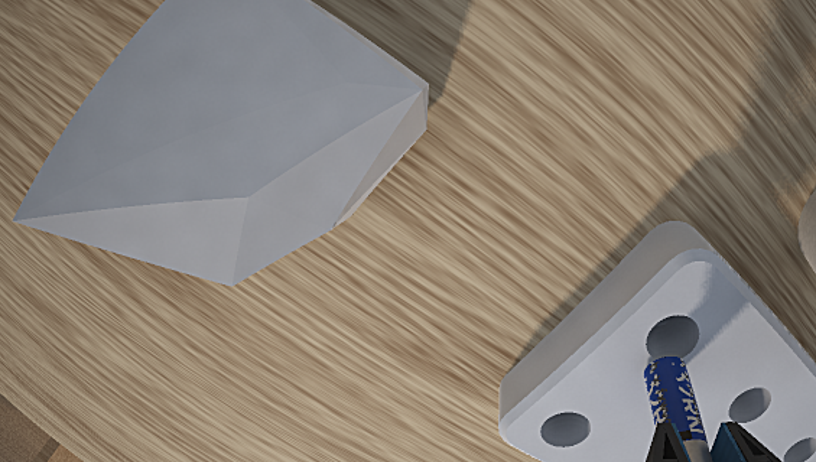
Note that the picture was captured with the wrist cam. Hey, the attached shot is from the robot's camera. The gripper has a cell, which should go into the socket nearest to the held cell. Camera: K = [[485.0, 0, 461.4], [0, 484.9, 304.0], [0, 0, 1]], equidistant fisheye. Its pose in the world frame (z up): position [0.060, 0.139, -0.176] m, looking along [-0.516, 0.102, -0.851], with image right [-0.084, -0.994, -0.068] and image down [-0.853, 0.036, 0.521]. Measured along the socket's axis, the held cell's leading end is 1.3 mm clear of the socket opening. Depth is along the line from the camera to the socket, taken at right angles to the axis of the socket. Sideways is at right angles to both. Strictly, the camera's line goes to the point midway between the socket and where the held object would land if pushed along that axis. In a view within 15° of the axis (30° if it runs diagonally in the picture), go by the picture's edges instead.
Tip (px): [664, 368]
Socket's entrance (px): [673, 339]
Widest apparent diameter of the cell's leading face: 41 px
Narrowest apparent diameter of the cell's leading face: 24 px
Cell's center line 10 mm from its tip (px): [673, 403]
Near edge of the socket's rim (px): [664, 318]
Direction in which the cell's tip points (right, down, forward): [0.04, -0.71, 0.71]
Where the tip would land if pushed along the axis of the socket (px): [662, 365]
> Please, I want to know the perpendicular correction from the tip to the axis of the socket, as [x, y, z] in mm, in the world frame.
[7.7, -1.3, 0.0]
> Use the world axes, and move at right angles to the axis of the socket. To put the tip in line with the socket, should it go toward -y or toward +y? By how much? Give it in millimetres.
1.3 mm -y
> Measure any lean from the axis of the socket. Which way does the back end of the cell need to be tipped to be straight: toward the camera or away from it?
The back end needs to be tipped toward the camera.
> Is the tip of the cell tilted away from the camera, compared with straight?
No
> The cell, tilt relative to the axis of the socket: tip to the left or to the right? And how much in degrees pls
6° right
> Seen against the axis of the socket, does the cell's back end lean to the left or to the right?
Left
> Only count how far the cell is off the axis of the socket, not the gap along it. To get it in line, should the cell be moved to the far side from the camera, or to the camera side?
To the camera side, 6.2 mm.
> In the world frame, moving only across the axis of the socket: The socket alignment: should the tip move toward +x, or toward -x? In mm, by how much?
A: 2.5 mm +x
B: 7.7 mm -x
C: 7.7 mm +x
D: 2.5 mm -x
C
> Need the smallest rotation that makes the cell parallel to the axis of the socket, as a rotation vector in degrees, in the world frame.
[0, 14, 0]
